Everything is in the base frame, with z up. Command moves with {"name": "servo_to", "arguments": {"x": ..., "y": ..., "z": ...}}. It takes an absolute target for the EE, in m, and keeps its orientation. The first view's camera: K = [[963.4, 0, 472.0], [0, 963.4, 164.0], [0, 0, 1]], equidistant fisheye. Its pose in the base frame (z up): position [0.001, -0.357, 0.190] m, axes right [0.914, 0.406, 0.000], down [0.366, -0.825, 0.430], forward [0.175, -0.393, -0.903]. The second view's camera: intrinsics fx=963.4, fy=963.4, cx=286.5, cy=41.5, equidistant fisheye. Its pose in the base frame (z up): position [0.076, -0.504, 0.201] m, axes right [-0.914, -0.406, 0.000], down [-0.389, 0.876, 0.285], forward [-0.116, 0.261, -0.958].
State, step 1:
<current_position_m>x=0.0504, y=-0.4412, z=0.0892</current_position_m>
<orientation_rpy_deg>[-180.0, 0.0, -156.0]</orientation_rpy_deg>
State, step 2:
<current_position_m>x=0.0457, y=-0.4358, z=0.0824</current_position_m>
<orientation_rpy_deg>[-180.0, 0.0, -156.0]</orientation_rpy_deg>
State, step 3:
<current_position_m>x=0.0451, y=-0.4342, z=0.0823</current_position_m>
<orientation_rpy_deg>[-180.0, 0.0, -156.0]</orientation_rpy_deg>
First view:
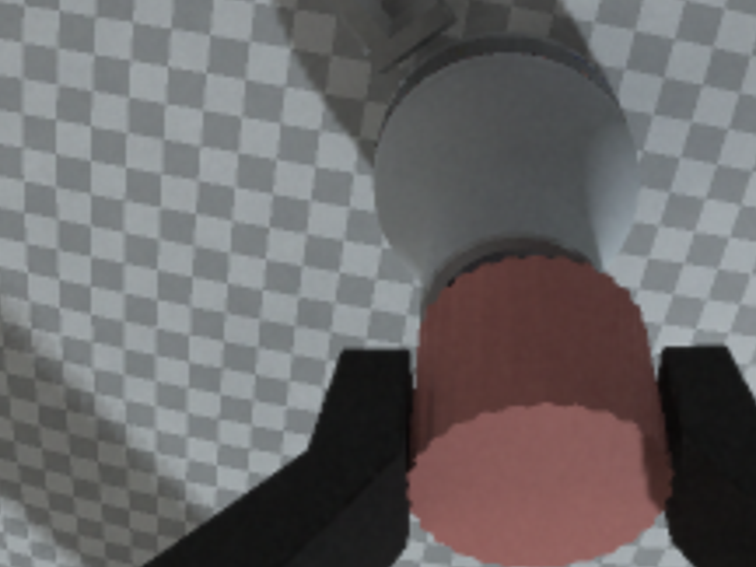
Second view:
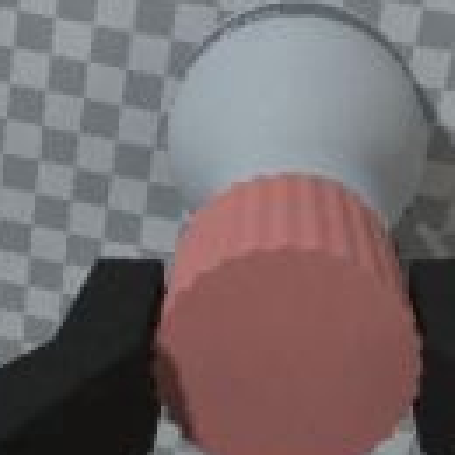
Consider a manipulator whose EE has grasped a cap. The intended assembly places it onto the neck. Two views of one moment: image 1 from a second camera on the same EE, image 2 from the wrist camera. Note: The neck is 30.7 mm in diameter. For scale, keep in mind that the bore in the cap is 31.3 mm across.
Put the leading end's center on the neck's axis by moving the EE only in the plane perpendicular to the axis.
{"name": "servo_to", "arguments": {"x": 0.0430, "y": -0.4350, "z": 0.0823}}
